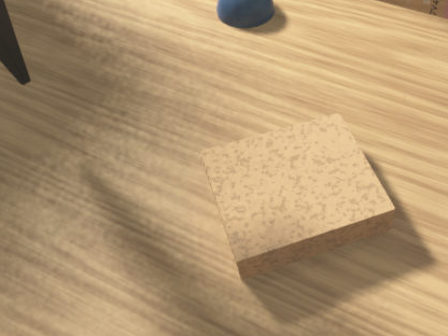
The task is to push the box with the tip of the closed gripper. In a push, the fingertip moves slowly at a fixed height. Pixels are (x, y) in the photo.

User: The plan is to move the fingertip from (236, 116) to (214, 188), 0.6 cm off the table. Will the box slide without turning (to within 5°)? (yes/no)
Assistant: no
